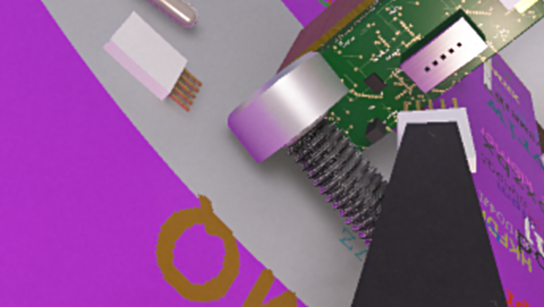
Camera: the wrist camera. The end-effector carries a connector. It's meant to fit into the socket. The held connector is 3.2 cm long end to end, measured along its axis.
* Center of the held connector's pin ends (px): (429, 101)
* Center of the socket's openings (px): (443, 57)
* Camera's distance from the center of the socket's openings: 18.6 cm
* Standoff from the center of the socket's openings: 29.1 mm
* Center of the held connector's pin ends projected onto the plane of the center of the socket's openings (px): (430, 58)
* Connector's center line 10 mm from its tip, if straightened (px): (429, 119)

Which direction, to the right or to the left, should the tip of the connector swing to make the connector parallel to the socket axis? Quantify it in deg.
3.5° right

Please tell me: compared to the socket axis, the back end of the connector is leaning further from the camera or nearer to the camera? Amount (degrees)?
0.7° further

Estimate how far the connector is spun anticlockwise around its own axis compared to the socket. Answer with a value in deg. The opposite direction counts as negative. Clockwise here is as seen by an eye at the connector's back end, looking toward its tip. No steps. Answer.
-37.8
